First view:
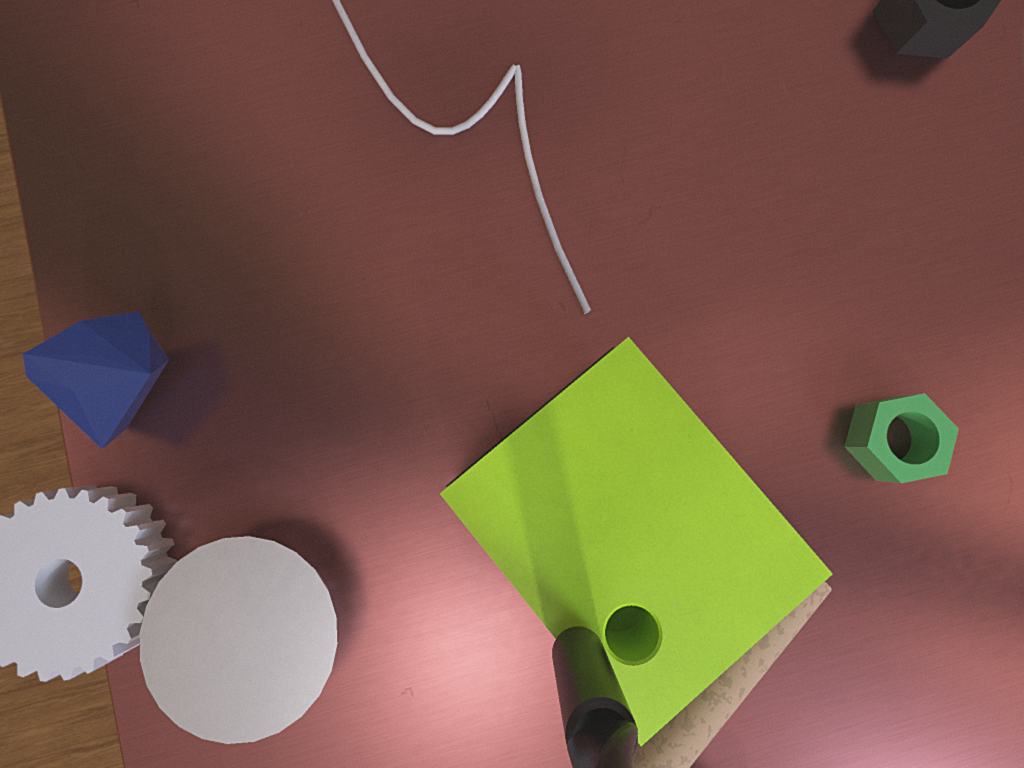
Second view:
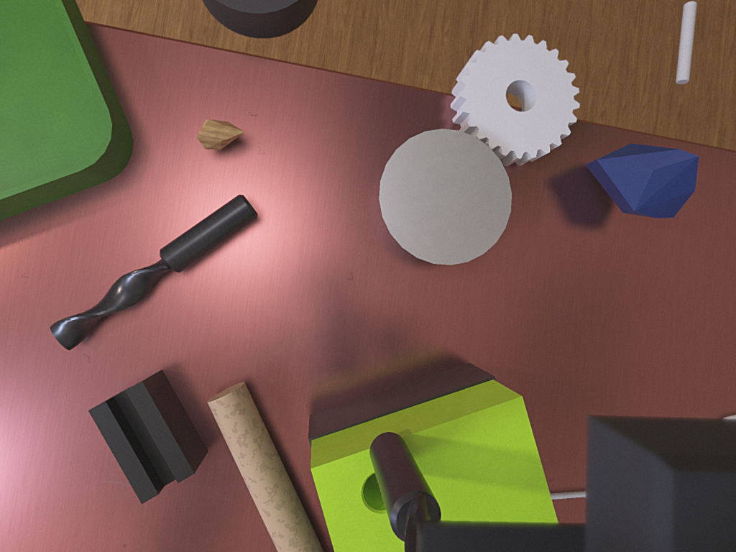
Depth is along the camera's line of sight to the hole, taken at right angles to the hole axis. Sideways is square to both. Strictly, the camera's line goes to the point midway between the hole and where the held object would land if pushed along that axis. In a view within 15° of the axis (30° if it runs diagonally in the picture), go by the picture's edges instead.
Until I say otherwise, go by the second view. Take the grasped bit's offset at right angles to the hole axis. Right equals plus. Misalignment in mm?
6.2 mm
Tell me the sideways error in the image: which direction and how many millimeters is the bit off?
Right, 6.2 mm
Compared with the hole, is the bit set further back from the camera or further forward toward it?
Further forward
